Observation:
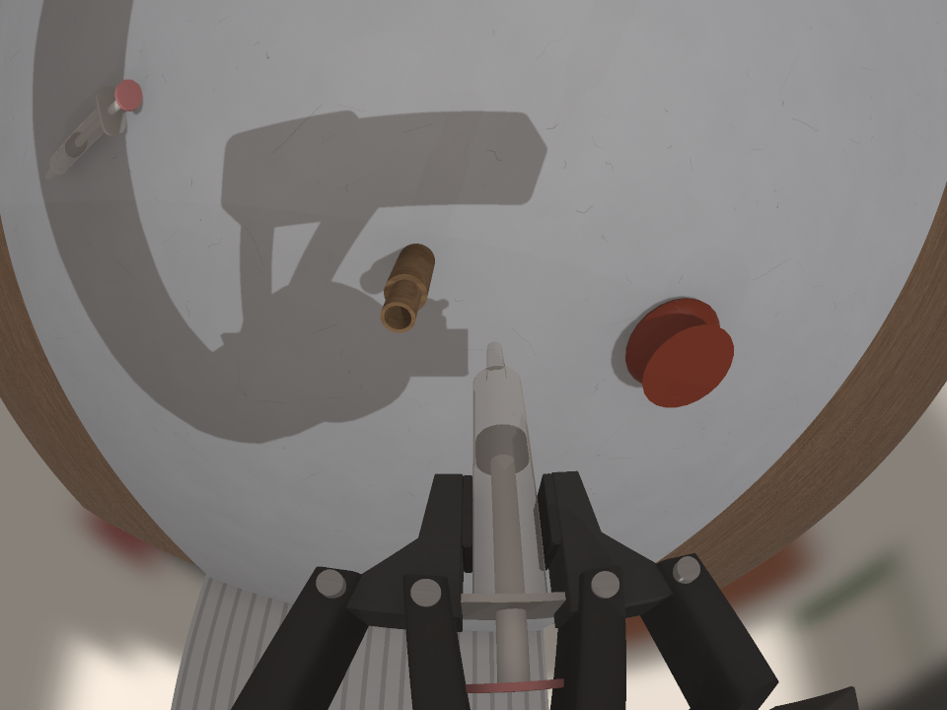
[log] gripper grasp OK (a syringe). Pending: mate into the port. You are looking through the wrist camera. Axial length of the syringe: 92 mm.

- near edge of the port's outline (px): (398, 305)
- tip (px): (494, 347)
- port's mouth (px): (397, 317)
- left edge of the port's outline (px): (384, 316)
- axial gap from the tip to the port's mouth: 1 mm
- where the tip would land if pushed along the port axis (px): (494, 345)
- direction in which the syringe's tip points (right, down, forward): [0.00, -0.61, 0.79]
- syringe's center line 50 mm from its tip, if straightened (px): (504, 487)
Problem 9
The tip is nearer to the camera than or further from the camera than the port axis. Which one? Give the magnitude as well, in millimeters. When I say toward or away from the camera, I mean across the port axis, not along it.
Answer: further, 6 mm
